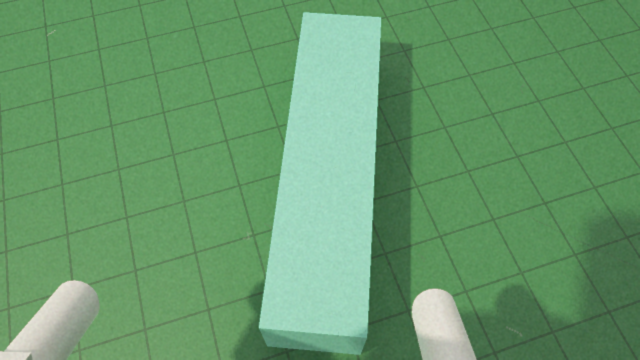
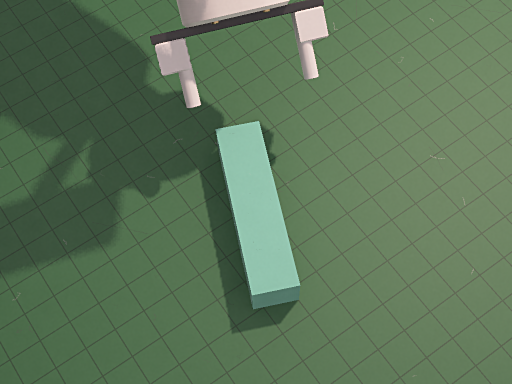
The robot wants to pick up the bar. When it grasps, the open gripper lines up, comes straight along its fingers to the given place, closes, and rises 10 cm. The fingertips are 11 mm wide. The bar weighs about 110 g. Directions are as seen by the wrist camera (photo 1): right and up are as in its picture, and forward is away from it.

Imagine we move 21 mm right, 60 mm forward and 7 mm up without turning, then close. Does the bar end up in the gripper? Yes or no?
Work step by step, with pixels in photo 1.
Open fingertips: (232, 240) and (443, 245)
Their height above the table: 14 mm
Way in: clear.
The fingers overlap it by 29 mm from their tips.
Width at the pads: 31 mm
Once gripped, the pads press on it head-on.
Weight: about 110 g
Center of mass: (329, 167)
The pads can hold that.
Answer: Yes
